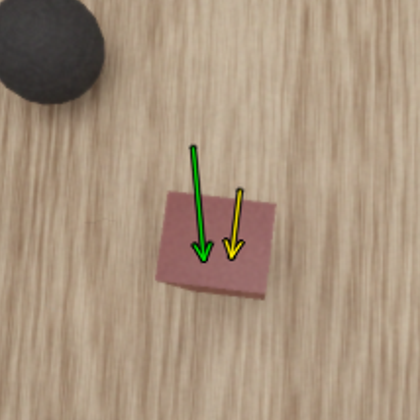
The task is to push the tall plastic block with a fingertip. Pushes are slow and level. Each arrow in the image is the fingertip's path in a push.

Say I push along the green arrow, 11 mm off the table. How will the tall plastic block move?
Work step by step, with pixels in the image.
The push goes from [193, 147] to [203, 259].
In the image, it goes mostly down.
The center of mass is at [225, 256]. Projected to the push's height, it's at [230, 264].
The push's line passes left of the center of mass.
Pushing down, left of the center of mass, turns it counterclockwise.
Answer: It slides, and turns counterclockwise by about 40° (seen from above).
